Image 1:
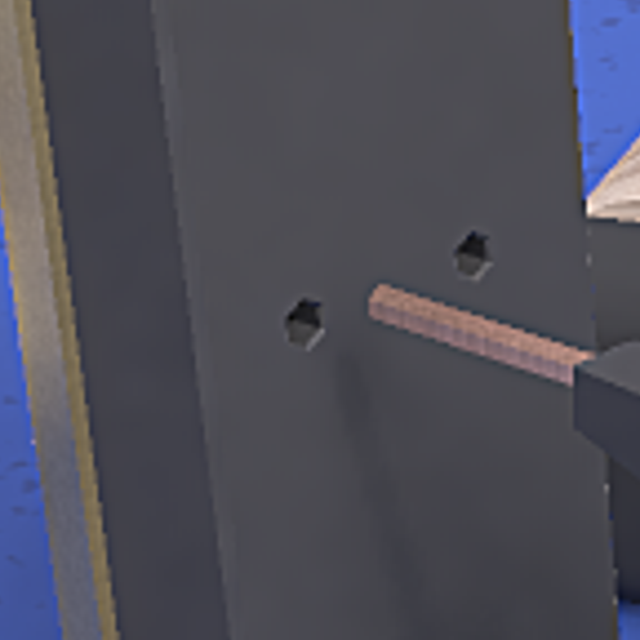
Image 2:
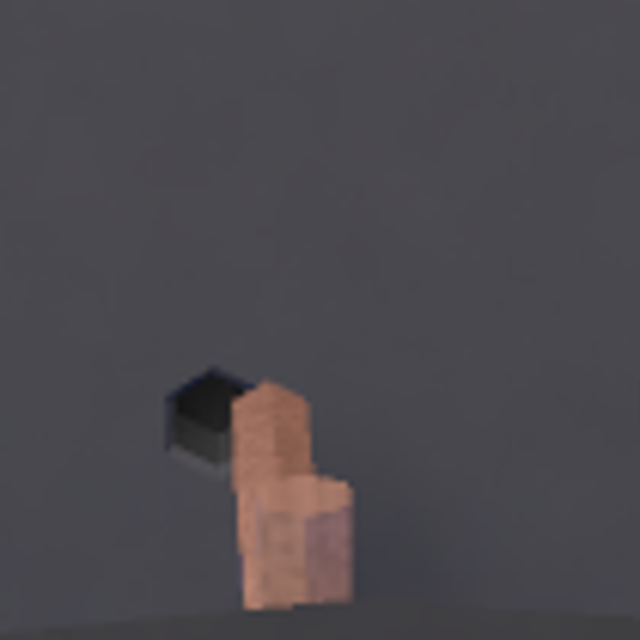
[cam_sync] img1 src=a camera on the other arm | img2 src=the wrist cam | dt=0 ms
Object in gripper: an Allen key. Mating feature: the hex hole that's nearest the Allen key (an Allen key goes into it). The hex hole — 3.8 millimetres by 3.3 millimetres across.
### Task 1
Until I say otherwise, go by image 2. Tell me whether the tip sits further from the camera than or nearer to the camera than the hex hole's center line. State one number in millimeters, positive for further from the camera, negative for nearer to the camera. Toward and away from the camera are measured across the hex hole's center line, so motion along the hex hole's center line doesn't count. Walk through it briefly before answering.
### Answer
Image 2: tip at (269, 418), hex hole at (216, 423)
Image 1: tip at (380, 302), hex hole at (306, 324)
Let g be the gap along the axis, d the offset away from image 2's camera, and s the offset to the right in image 2
s ≈ 2.0 mm
In image 2 it looks -0.2 mm out along the axis: 0.37 g + 0.93 d - 0.01 s = -0.2
In image 1 it looks 4.9 mm out along the axis: 0.68 g + 0.37 d + 0.64 s = 4.9
Solving: g = 6.9 mm, d = -3.0 mm
Final answer: -3.0
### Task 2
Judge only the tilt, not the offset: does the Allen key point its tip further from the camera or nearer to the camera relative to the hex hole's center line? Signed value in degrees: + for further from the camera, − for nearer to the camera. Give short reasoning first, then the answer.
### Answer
If it were straight, the Allen key would be seen about 21° from end-on
It's seen about 23° from end-on
Its back end leans 23 - 21 = 2° further from the camera, so its tip points nearer to the camera
Final answer: -2
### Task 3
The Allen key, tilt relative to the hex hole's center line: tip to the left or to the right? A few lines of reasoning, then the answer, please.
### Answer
Tip at (269, 418)
10 mm back along its center line: (278, 531)
If it were straight, that would be at (270, 525)
The difference has a component of 7.8 px to the right
At about 28.9 px/mm, that's 7.8 / 28.9 = 0.3 mm
Its back end leans asin(0.3 / 10) = 2° that way, so its tip points to the left
Final answer: left
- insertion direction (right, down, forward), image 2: [-0.03, -0.20, 0.98]
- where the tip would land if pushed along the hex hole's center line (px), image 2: (268, 350)
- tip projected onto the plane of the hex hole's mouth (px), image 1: (322, 283)
